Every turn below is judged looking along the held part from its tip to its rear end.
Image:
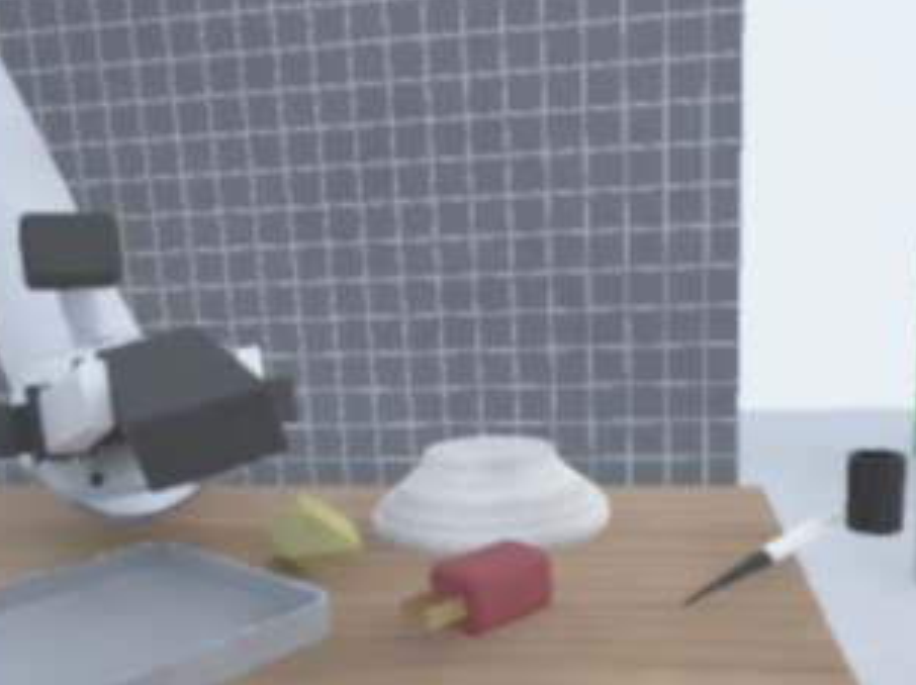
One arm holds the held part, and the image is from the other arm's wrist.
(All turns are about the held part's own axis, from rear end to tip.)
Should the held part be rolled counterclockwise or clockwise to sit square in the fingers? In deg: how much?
11 degrees clockwise
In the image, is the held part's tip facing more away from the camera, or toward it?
Toward
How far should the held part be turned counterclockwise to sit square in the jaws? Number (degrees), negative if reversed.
-11
